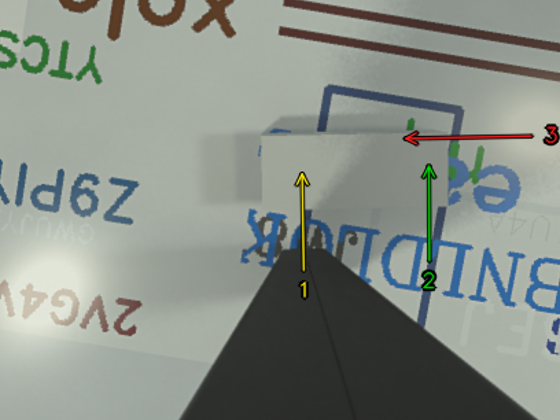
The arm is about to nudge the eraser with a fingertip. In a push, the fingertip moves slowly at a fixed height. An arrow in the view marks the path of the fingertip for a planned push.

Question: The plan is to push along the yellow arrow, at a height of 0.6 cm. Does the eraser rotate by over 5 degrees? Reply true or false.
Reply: true
